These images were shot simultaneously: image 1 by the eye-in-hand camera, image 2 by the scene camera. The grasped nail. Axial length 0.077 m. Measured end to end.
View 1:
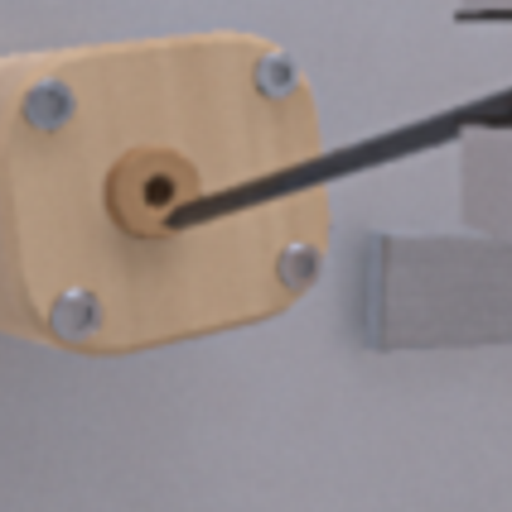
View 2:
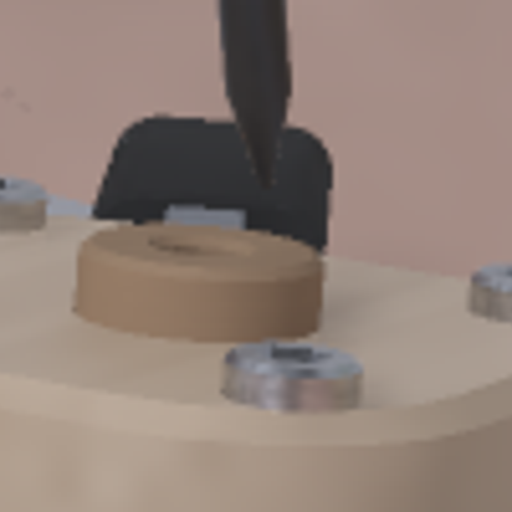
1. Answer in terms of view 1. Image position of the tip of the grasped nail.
(161, 224)
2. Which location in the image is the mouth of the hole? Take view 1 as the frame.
(159, 192)
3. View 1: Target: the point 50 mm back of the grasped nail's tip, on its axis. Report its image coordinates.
(462, 121)
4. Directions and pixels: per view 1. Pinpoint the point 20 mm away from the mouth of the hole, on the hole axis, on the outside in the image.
(249, 197)
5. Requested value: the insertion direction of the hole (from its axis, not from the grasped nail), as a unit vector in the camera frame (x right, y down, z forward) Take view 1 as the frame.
[-0.62, 0.04, 0.79]
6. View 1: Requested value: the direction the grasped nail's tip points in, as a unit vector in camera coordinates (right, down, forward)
[-0.65, 0.24, 0.72]
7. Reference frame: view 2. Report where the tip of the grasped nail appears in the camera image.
(266, 188)
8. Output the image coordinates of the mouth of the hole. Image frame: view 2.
(202, 245)
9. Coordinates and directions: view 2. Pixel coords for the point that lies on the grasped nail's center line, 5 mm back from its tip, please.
(256, 63)
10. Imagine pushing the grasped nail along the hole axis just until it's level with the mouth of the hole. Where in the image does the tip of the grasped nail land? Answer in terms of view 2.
(262, 239)
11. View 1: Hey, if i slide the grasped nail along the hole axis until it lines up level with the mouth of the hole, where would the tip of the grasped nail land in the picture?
(153, 223)
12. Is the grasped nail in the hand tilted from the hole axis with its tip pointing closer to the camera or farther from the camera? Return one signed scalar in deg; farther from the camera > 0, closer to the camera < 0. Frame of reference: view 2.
7
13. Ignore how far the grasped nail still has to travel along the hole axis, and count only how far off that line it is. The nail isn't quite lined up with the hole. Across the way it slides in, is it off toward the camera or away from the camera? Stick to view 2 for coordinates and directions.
away
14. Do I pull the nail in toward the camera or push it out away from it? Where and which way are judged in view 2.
Pull it in toward the camera, 2.3 mm.
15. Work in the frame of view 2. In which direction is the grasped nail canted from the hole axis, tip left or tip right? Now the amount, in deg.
right, 9 degrees
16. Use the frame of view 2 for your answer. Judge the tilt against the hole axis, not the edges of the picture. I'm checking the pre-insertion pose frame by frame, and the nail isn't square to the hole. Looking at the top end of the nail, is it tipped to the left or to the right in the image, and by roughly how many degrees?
To the left, about 9°
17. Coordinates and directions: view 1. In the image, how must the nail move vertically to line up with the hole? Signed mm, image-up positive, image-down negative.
+3.2 mm
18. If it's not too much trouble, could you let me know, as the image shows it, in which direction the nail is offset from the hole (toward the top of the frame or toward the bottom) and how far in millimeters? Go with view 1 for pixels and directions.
Toward the bottom of the frame, 3.2 mm
